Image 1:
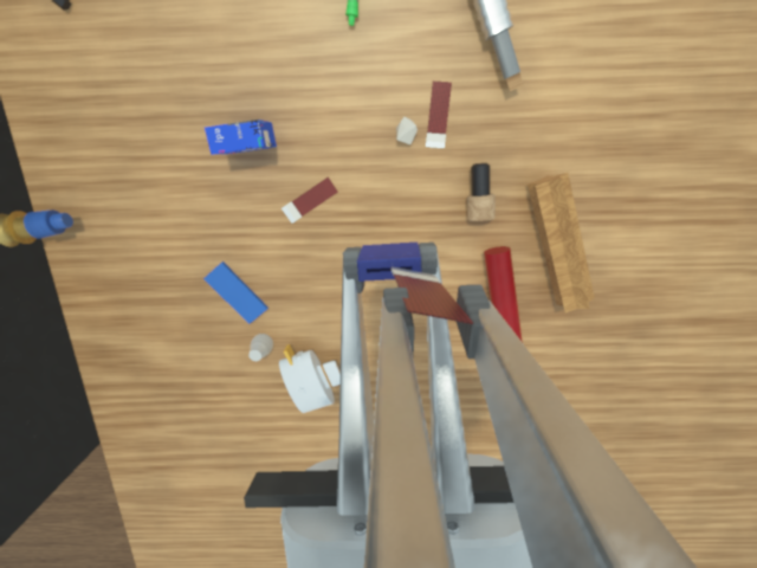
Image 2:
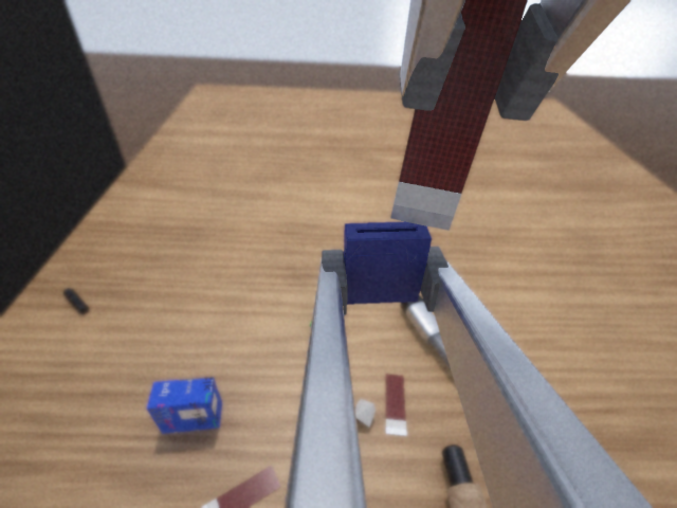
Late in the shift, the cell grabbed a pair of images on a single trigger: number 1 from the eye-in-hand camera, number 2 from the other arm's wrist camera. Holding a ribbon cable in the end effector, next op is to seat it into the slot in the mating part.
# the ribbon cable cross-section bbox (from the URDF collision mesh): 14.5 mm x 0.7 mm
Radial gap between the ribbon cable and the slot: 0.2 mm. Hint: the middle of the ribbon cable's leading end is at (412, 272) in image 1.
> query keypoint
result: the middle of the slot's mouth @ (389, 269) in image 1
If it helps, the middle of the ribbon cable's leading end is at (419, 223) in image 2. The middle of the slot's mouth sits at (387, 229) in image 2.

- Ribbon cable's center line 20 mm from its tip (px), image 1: (422, 287)
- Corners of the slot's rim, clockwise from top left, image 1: (366, 269), (412, 266), (412, 270), (366, 272)
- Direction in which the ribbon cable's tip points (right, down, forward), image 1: [-0.05, -0.24, 0.97]
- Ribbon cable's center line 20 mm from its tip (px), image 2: (441, 144)
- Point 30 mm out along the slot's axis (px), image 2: (402, 107)
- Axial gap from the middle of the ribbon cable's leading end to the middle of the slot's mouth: 1.9 mm
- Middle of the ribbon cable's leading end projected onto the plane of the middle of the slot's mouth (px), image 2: (418, 230)
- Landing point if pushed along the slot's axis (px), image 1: (412, 270)
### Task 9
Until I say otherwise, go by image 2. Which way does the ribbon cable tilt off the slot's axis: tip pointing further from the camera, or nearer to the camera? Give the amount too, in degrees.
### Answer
6 deg nearer
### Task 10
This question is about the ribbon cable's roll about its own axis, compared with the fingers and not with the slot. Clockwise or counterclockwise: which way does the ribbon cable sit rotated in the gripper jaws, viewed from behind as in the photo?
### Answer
Clockwise
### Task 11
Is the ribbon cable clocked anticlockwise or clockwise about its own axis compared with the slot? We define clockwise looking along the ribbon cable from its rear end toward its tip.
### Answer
Clockwise
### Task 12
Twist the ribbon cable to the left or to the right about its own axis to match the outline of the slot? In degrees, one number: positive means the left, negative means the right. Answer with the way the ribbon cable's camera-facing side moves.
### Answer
-16
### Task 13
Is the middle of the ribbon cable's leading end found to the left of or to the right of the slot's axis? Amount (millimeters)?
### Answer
7.5 mm right
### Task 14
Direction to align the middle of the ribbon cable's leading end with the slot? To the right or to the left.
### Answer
Left
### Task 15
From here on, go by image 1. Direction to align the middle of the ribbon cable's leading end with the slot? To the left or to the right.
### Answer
Left
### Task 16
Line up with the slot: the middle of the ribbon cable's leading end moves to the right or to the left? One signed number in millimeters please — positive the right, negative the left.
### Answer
-7.7
